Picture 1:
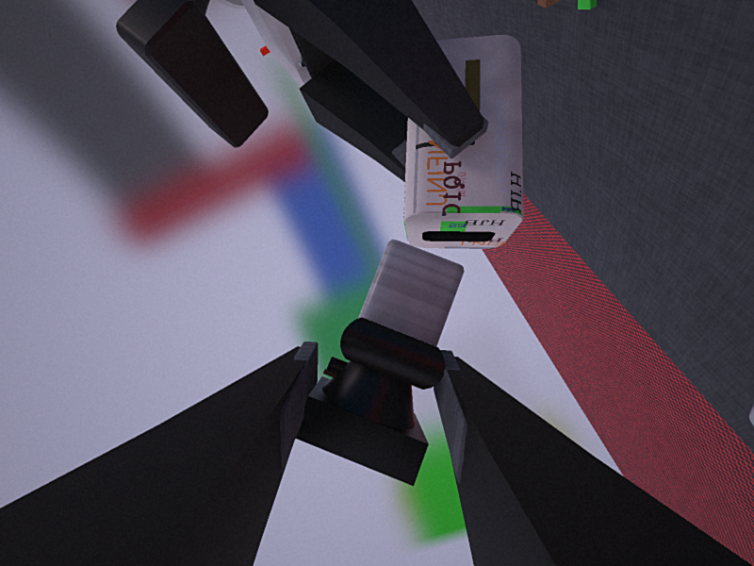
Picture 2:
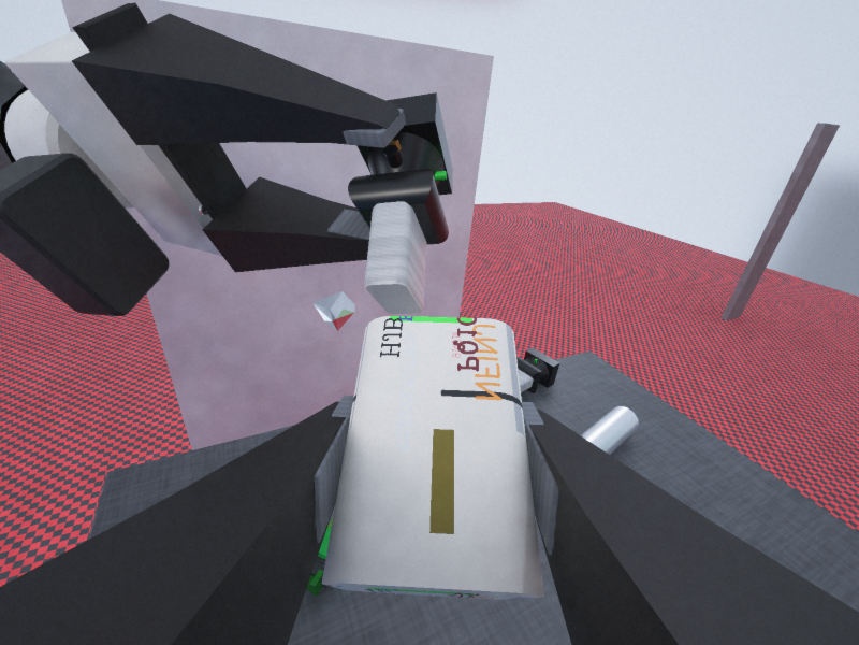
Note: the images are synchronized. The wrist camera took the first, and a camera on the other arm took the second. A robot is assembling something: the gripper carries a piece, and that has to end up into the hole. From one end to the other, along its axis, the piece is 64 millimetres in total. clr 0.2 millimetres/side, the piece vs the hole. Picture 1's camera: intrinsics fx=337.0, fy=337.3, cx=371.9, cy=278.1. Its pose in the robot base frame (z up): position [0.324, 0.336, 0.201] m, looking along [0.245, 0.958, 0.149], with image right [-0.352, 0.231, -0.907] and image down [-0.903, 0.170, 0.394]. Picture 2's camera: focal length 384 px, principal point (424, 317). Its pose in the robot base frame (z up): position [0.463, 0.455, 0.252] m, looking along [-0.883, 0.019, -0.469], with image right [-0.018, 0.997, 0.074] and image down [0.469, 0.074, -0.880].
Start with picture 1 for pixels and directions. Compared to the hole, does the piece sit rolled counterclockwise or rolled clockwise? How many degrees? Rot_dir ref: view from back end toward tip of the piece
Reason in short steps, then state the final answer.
Across its tip, its midline runs from (390, 241) to (460, 268)
Matched to the hole, that would run from (390, 243) to (461, 267)
So it's rolled about 11° clockwise
So: 11 deg clockwise
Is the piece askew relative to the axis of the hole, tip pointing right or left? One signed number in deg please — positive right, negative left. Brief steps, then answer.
Tip at (425, 255)
50 mm back along its center line: (371, 398)
If it were straight, that would be at (420, 411)
The difference has a component of 49.6 px left
At about 3.14 px/mm, that's 49.6 / 3.14 = 15.8 mm
Its back end leans asin(15.8 / 50) = 18° that way, so its tip points right
So: 18
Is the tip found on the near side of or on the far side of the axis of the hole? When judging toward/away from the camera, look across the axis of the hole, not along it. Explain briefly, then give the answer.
Picture 1: tip at (425, 255), hole at (457, 236)
Picture 2: tip at (395, 300), hole at (450, 353)
Let g be the gap along the axis, d the offset away from picture 1's camera, and s the offset to the right in picture 1
s ≈ -11.1 mm
In picture 1 it looks 6.1 mm out along the axis: 0.96 g + 0.29 d + 0.01 s = 6.1
In picture 2 it looks -17.5 mm across the axis (right is positive): 1.0 d - 0.07 s = -17.5
Solving: g = 12.0 mm, d = -18.3 mm
So: Near side
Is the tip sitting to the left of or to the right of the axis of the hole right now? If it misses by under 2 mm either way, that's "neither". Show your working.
Tip at (425, 255), hole at (457, 236)
Gap along the axis ≈ 12.0 mm
Pushed straight in, it lands at (426, 221)
Its miss has a component of 31.0 px left
Scale that way ≈ 2.8 px/mm
Offset = 31.0 / 2.8 = 11.1 mm
So: Left
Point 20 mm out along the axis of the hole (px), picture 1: (456, 287)
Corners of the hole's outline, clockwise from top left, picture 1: (421, 231), (497, 231), (490, 242), (422, 241)
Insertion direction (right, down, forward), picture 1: [0.06, -0.99, 0.16]
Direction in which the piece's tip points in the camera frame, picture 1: [0.36, -0.93, 0.09]
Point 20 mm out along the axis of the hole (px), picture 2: (450, 305)
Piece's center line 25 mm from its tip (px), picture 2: (401, 232)
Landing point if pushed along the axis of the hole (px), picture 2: (392, 331)
